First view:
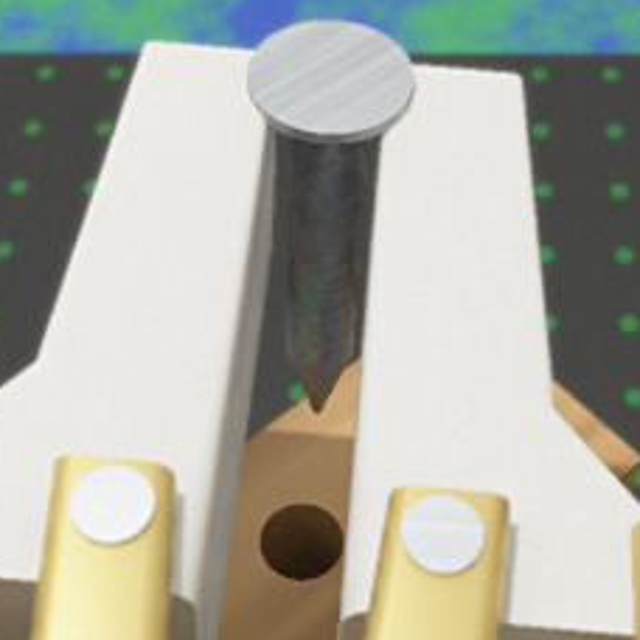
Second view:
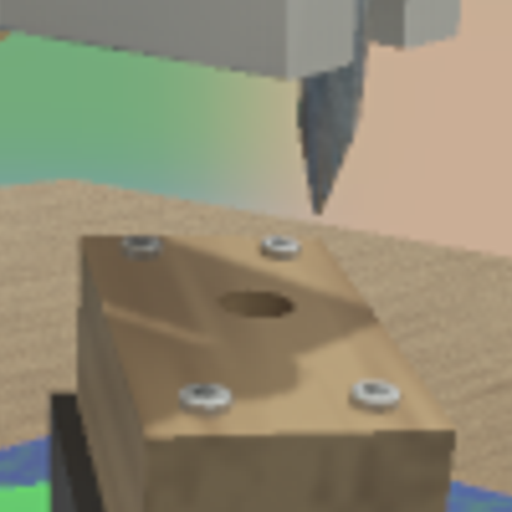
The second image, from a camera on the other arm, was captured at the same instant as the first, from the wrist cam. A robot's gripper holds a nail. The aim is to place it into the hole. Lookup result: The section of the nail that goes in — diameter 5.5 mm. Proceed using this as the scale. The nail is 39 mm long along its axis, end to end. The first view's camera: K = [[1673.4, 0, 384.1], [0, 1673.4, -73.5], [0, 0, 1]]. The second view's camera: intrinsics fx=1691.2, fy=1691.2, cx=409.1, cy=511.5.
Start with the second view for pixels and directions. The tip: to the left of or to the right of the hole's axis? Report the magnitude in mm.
right, 5 mm
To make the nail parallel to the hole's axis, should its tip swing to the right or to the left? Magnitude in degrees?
right, 2°
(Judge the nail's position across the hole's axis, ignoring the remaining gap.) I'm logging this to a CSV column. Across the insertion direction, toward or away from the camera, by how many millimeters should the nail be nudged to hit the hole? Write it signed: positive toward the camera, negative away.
-4
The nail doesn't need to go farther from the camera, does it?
Yes, it does.
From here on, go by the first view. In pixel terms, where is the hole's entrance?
(301, 541)
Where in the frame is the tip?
(317, 409)
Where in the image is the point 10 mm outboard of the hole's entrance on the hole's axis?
(304, 476)
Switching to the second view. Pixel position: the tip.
(317, 212)
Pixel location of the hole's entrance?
(256, 303)
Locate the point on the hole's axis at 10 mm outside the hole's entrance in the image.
(262, 200)
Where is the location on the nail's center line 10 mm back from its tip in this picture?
(330, 101)
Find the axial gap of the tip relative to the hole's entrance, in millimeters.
10 mm
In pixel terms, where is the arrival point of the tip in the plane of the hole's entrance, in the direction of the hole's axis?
(309, 322)
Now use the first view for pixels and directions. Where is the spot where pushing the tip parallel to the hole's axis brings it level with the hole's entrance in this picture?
(313, 478)
